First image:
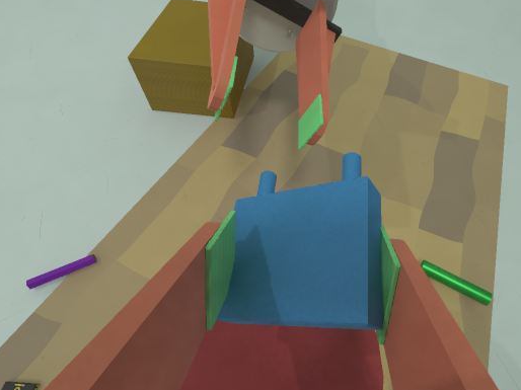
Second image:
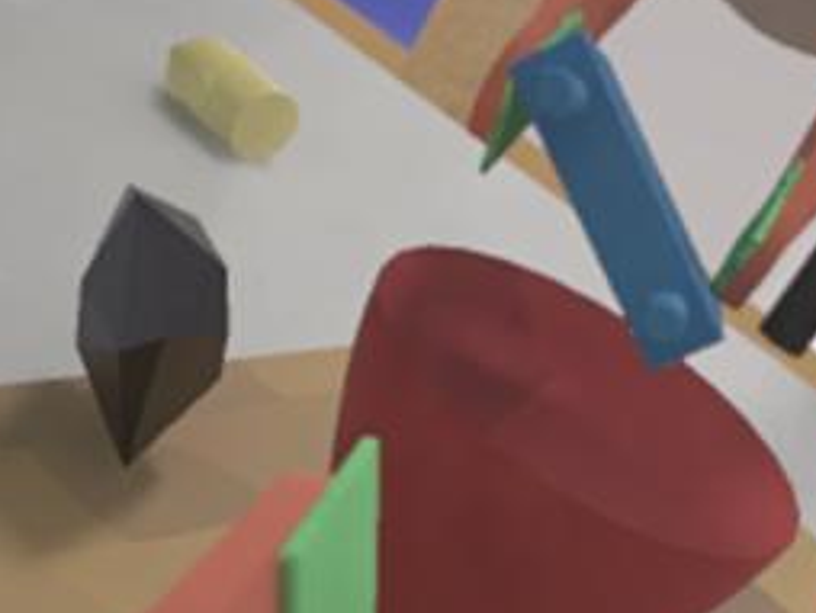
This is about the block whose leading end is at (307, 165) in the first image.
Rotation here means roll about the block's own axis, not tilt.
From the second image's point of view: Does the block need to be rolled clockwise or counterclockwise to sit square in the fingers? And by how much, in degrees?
32° counterclockwise

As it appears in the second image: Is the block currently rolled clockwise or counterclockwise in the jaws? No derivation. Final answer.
Clockwise

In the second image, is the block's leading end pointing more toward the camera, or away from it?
Toward

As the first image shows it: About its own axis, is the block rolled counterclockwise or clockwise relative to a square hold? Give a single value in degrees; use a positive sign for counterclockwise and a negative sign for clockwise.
+32
